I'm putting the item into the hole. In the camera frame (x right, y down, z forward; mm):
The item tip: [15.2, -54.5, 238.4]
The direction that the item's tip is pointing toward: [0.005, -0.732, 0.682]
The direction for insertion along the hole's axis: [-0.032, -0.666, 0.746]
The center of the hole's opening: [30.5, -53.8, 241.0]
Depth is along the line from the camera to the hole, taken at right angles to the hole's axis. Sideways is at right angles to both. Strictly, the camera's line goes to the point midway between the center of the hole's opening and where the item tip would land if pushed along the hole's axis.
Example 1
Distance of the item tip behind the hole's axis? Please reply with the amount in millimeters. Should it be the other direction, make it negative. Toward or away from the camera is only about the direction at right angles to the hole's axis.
-5.9
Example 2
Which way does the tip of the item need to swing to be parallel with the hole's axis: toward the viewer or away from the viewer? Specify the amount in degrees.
5° away
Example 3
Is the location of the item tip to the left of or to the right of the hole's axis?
Left
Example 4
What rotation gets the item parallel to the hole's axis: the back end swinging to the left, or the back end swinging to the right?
Right
